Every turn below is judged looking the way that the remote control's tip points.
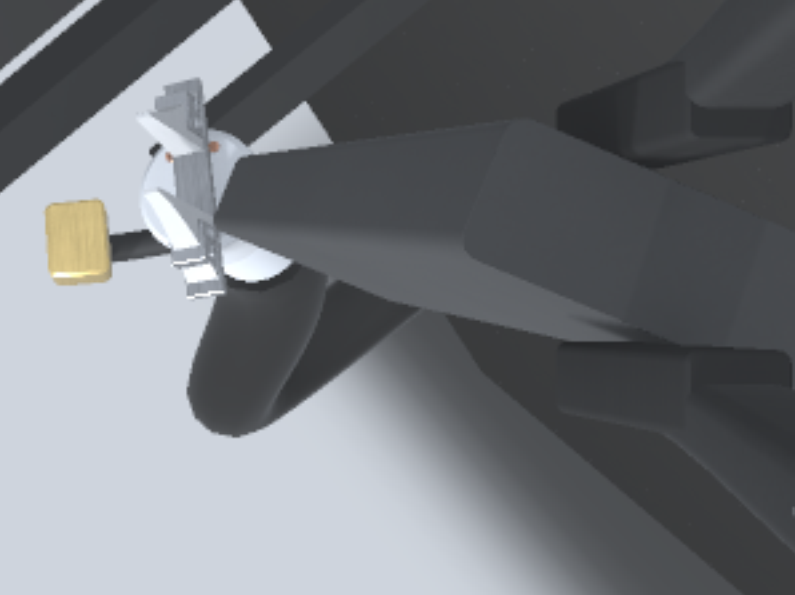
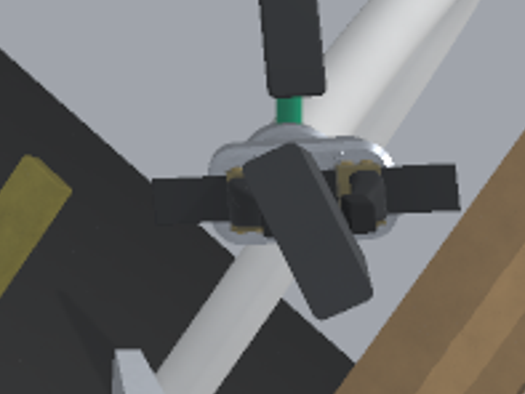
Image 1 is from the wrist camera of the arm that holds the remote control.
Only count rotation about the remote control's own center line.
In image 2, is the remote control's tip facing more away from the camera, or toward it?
Toward
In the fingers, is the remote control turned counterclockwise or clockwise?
Clockwise
